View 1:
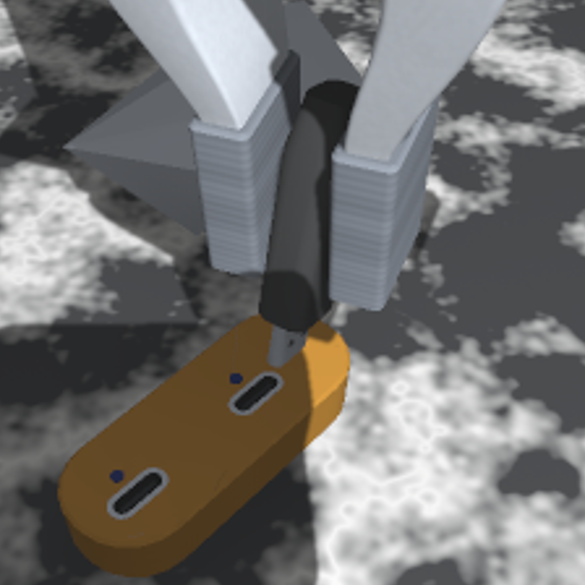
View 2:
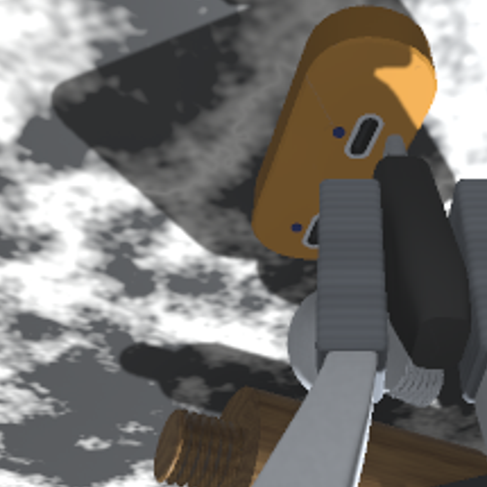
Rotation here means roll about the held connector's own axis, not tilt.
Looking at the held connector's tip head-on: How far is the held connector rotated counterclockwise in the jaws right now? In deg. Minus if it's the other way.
9

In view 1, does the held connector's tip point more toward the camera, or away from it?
away
